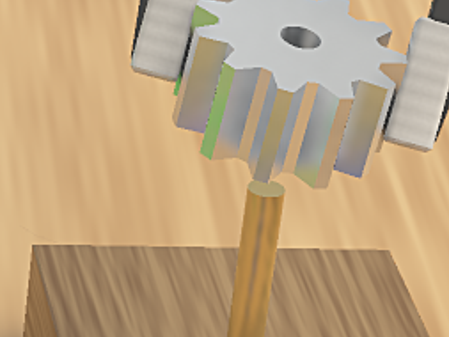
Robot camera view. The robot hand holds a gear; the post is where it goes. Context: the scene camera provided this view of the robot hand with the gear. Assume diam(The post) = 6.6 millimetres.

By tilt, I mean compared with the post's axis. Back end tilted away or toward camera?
toward
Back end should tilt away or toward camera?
away
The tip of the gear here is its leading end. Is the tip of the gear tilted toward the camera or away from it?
away
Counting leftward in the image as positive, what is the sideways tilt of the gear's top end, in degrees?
-7°
